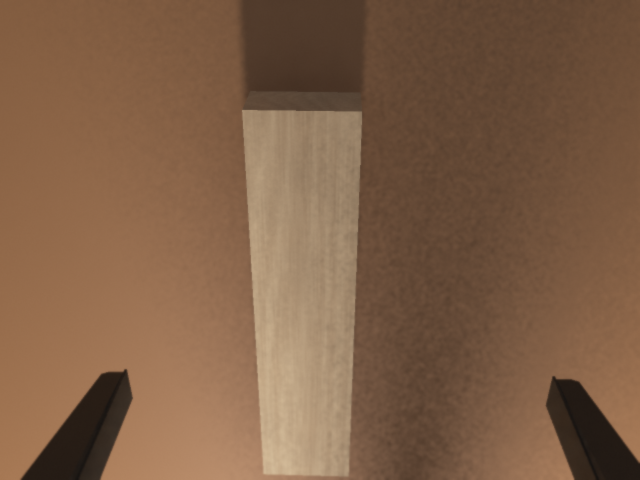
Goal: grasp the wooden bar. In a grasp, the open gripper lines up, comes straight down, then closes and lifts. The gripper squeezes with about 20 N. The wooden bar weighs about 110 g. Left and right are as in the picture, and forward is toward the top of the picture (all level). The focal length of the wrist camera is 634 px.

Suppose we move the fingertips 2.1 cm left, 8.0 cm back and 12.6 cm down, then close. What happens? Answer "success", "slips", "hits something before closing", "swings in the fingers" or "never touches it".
success

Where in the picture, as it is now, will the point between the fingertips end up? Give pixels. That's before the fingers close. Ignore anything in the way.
(290, 326)

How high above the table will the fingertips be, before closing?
0.8 cm

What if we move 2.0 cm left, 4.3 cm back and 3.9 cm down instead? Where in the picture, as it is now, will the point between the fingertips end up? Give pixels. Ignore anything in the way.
(271, 404)

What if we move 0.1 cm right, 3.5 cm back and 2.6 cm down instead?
(338, 418)
